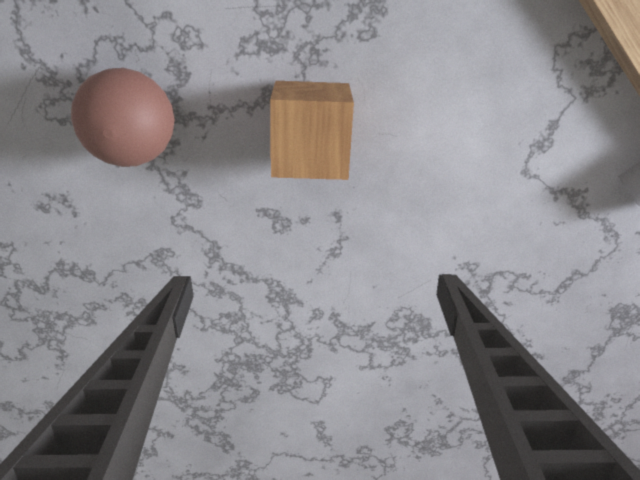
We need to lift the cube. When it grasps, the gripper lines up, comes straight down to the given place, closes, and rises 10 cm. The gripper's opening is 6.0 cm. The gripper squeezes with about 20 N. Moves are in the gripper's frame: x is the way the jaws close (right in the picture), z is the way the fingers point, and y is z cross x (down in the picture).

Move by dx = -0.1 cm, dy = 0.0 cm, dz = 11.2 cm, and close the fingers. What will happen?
It's held firmly, and lifts cleanly.

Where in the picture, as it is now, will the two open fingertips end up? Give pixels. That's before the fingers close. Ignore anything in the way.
[241, 137] and [380, 137]
